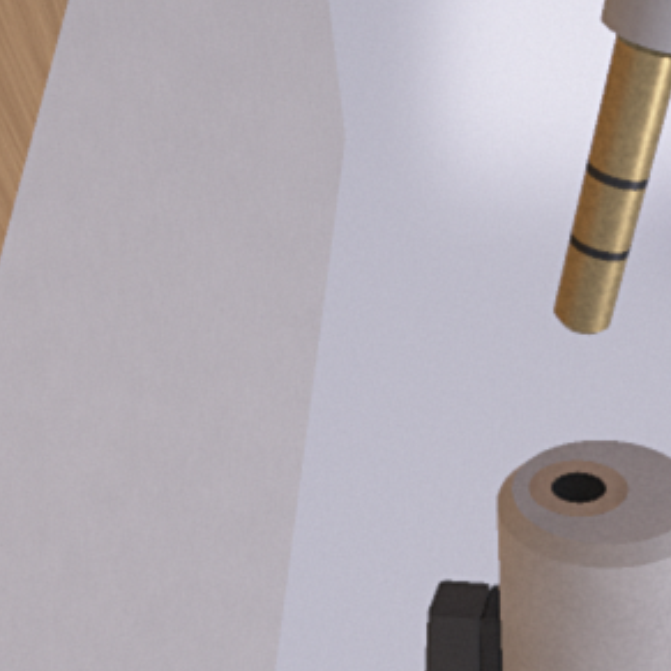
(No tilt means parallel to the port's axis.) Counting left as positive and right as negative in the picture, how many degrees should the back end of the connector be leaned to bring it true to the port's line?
12°
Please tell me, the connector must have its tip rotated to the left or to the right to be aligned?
To the right.
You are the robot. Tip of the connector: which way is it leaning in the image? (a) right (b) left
b
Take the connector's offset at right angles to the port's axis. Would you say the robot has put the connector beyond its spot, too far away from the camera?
No
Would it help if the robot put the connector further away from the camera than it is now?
Yes
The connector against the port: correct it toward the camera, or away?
away
